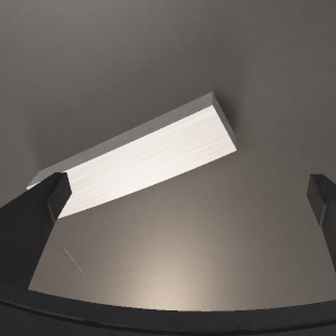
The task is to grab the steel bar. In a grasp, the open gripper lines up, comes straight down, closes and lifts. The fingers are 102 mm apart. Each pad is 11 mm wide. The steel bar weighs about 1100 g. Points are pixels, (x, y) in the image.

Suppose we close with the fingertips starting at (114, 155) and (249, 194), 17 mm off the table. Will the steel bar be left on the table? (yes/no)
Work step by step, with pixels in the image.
Way in: a finger hits the steel bar at (108, 166).
Answer: yes
